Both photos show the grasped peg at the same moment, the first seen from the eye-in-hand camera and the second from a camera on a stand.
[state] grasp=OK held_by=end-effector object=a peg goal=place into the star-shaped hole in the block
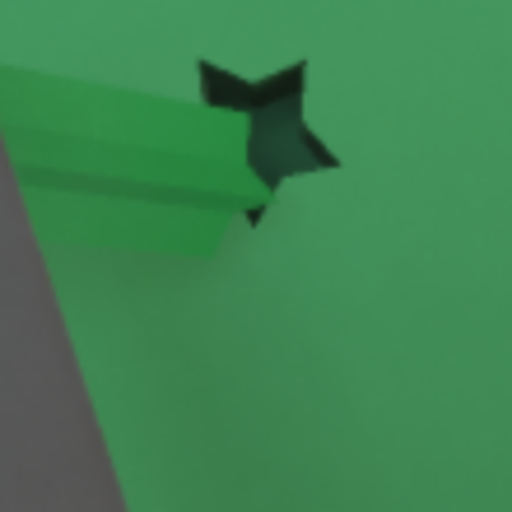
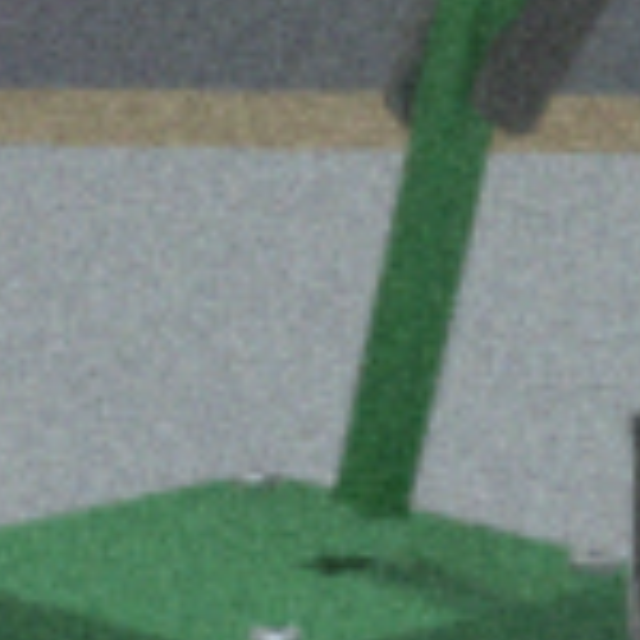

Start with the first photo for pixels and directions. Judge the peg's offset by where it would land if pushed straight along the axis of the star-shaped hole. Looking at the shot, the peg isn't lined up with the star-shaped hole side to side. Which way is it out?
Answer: Left

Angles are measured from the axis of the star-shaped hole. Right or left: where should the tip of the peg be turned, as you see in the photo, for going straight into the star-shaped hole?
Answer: left

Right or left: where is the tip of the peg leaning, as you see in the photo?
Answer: right

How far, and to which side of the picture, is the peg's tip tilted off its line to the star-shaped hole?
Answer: 21° to the right

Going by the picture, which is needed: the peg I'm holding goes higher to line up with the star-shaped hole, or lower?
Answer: higher

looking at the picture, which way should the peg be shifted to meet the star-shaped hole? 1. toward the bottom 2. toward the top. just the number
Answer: 2
